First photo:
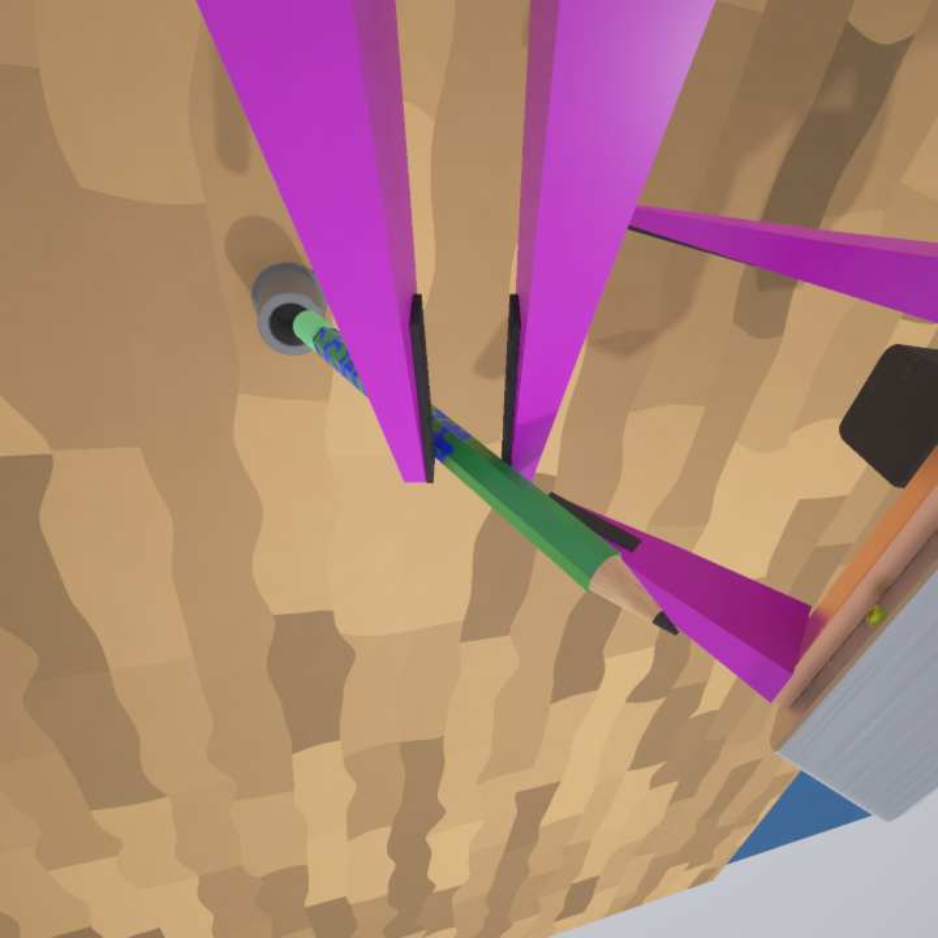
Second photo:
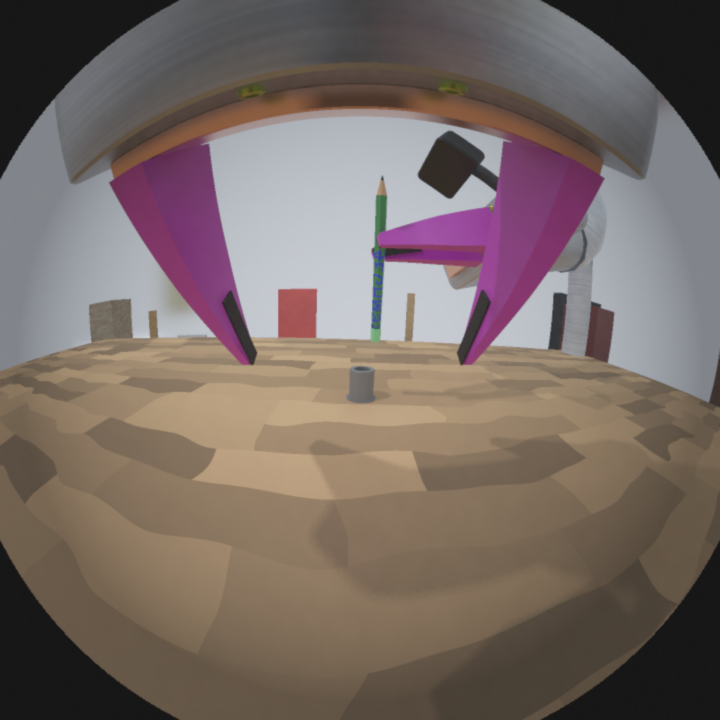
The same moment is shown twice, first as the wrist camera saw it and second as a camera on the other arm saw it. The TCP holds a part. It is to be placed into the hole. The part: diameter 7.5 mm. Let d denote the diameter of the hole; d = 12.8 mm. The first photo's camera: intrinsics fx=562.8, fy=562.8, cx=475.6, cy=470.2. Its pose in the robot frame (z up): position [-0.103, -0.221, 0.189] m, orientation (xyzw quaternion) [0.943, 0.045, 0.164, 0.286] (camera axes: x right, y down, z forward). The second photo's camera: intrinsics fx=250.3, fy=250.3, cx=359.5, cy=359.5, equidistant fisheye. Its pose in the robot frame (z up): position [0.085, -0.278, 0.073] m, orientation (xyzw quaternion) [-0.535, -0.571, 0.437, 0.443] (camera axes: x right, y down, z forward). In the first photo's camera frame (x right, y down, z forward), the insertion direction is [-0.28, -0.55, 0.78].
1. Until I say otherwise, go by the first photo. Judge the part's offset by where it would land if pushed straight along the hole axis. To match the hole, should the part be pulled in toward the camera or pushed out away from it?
Pushed out
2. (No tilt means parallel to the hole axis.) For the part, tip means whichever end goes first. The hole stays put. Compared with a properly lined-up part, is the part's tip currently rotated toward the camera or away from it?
The tip is rotated 3° toward the camera.
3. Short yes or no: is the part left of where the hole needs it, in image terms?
No
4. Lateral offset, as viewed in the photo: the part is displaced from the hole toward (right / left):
Right
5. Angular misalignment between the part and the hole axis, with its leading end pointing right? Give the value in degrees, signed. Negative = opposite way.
-22
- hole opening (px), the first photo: [292, 325]
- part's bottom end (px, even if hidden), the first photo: [305, 323]
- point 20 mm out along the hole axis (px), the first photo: [294, 352]
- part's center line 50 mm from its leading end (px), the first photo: [414, 414]
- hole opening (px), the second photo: [362, 368]
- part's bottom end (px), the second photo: [375, 340]
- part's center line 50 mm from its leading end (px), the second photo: [378, 273]
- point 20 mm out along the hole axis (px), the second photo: [363, 342]
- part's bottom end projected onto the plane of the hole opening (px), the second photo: [373, 370]
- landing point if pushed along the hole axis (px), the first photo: [302, 296]
